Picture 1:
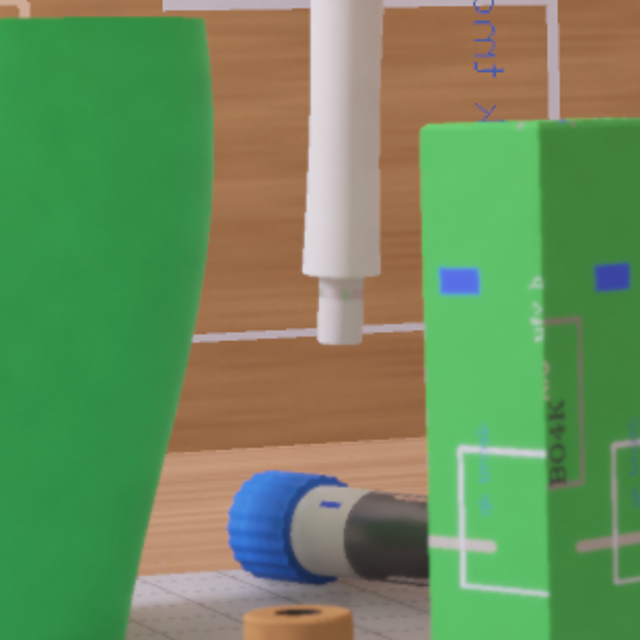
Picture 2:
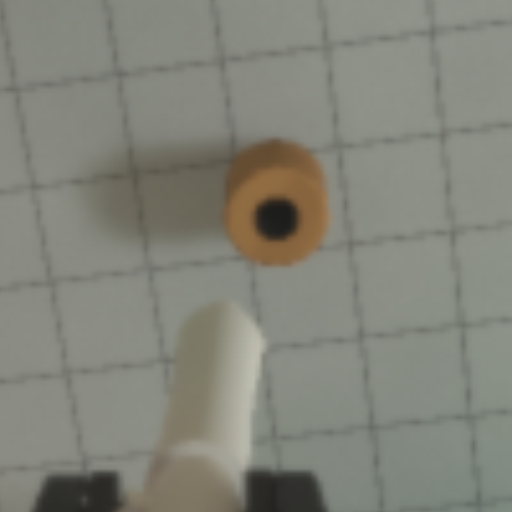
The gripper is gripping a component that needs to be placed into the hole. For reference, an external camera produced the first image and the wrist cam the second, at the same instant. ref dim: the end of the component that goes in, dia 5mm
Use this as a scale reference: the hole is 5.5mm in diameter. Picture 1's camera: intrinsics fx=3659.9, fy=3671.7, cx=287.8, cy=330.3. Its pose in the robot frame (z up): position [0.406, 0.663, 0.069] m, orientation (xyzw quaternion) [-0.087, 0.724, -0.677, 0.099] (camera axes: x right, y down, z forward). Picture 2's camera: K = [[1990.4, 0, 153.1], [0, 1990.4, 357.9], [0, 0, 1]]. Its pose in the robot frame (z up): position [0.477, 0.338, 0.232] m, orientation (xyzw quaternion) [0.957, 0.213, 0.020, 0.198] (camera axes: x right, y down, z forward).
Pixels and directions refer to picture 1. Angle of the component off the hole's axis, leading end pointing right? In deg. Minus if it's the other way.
-3
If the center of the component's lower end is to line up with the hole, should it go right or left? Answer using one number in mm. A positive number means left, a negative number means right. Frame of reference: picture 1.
5
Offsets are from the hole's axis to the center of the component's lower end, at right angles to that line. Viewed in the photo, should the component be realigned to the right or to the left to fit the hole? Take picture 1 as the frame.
Left
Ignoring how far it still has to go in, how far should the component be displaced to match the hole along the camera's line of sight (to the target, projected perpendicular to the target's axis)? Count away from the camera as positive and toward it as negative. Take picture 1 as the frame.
-2 mm
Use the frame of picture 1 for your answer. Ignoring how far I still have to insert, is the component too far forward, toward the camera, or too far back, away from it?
It's too far back.
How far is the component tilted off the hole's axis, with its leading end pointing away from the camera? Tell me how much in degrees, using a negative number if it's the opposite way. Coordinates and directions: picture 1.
4
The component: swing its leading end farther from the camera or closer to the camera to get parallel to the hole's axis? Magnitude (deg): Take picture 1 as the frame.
4° closer
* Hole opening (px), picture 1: (298, 612)
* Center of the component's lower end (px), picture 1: (340, 342)
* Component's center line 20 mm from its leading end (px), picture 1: (343, 162)
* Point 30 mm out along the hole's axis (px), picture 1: (291, 343)
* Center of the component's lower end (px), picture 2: (223, 322)
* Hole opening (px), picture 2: (276, 218)
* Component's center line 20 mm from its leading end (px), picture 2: (213, 387)
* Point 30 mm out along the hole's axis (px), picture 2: (279, 313)
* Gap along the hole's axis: 30 mm
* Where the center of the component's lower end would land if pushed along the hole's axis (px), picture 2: (226, 228)
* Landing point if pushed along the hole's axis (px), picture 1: (346, 608)
